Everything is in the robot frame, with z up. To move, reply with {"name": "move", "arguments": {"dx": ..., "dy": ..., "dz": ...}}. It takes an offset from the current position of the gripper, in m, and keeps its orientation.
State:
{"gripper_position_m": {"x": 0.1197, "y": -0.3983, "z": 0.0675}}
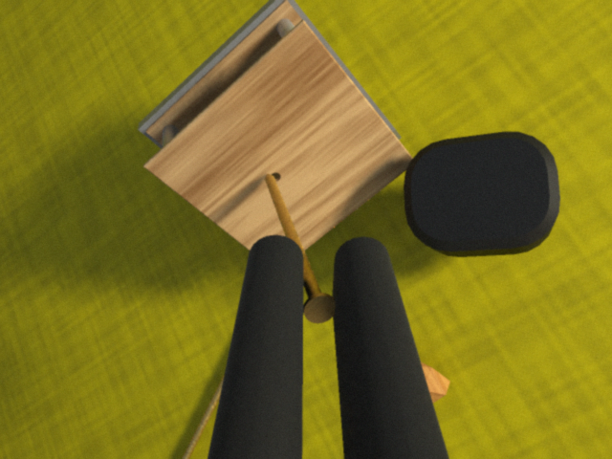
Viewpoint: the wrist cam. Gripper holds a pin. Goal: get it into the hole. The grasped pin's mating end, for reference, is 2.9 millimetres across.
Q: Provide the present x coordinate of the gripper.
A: 0.1197
